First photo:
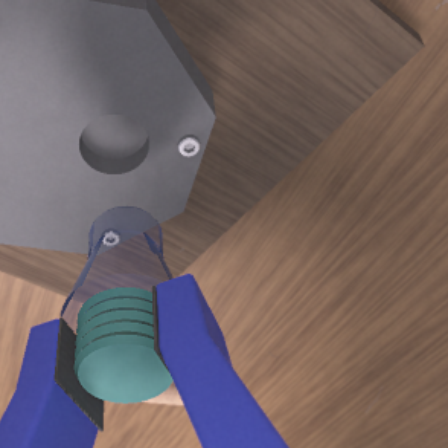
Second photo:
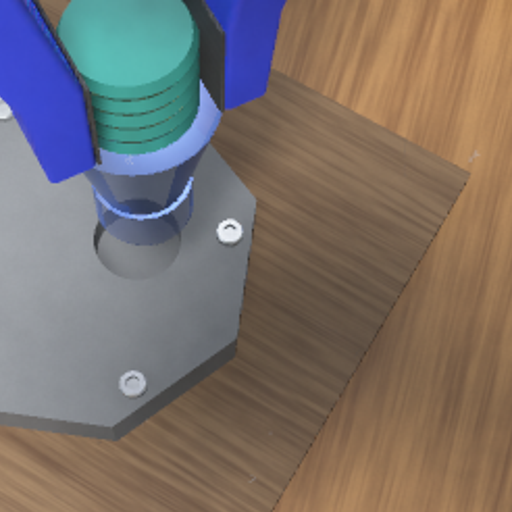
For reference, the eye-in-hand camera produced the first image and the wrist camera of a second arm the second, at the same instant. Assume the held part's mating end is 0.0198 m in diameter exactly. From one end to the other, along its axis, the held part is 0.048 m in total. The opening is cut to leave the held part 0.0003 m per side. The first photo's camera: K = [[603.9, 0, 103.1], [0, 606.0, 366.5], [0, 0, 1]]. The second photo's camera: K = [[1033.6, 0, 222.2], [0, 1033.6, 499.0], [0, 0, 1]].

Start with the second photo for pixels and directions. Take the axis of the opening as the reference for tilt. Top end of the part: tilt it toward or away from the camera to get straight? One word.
toward
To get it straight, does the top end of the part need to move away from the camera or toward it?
Toward
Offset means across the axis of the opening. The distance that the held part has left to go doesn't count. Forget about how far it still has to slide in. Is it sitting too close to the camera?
Yes
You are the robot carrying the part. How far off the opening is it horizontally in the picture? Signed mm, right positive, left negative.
+3 mm
